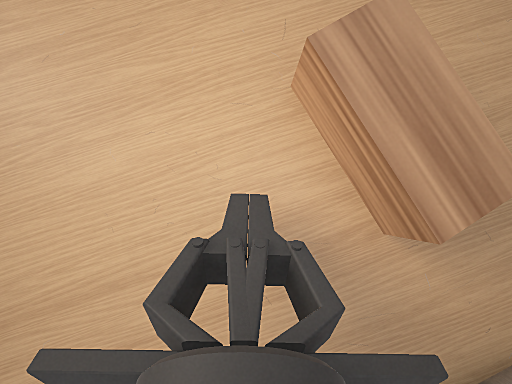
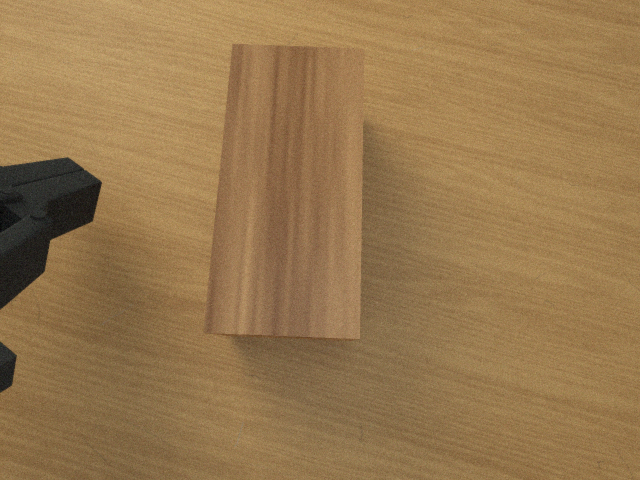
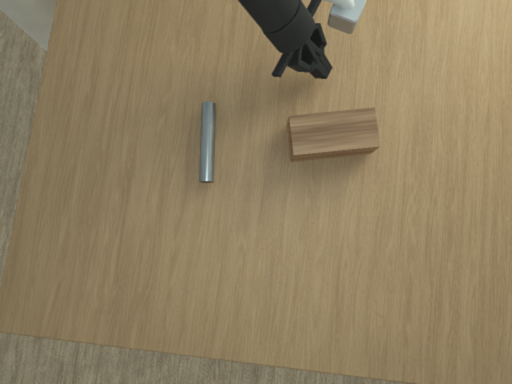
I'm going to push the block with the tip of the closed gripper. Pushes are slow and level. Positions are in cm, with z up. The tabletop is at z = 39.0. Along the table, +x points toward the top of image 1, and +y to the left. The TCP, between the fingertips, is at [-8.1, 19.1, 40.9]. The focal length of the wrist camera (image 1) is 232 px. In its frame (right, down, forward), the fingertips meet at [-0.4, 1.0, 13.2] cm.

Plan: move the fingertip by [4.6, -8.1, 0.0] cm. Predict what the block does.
It slides along with almost no turn.
